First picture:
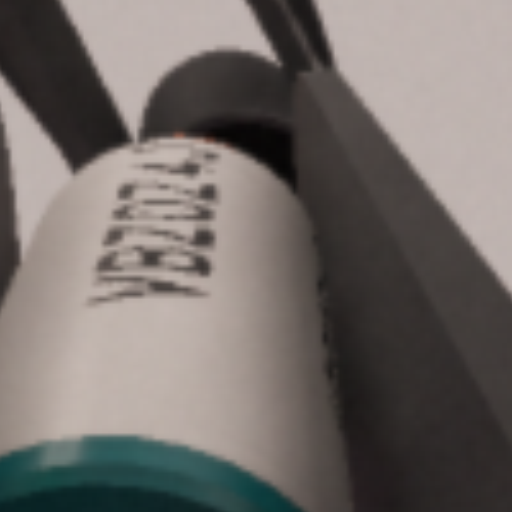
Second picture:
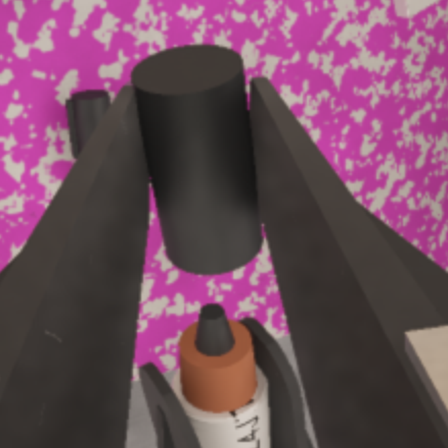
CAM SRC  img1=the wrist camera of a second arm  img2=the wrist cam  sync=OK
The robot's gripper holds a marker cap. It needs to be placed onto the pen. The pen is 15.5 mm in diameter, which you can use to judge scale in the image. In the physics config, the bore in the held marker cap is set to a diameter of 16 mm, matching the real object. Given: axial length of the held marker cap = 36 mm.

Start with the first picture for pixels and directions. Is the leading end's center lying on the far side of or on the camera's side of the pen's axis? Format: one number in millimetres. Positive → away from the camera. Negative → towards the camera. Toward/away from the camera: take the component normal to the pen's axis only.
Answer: 4
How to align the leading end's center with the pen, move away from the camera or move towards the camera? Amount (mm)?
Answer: 4 mm towards
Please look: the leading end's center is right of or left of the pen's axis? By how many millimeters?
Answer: 5 mm right
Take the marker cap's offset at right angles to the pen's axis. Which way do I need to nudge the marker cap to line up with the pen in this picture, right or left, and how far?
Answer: Left, 5 mm
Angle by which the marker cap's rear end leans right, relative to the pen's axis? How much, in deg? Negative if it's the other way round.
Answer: -3
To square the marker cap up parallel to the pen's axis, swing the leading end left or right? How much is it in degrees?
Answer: 3 deg left
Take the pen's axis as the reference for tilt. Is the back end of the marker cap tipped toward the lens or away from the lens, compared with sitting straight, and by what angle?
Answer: Away from the lens, 2°
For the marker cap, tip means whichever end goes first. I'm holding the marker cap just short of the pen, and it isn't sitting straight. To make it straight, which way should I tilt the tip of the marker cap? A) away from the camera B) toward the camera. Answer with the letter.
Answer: A
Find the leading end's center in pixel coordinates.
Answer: (244, 217)
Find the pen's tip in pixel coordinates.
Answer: (188, 202)
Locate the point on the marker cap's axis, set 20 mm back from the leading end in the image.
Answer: (234, 168)
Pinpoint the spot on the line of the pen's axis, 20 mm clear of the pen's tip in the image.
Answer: (197, 144)
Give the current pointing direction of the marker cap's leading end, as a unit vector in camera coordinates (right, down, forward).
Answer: [0.03, 0.14, -0.99]
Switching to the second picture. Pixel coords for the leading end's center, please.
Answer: (214, 244)
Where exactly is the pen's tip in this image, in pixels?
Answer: (211, 311)
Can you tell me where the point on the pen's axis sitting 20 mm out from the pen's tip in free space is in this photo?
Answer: (204, 226)
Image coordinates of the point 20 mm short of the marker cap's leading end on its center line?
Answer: (199, 151)
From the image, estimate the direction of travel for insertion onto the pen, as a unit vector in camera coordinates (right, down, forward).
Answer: [0.03, 0.90, 0.43]
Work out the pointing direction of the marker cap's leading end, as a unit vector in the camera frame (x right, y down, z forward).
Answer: [0.09, 0.90, 0.43]
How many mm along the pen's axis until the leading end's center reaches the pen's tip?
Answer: 11 mm
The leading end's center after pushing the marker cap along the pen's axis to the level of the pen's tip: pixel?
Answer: (218, 290)
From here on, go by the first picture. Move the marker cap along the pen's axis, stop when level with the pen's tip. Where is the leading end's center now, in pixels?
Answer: (242, 256)
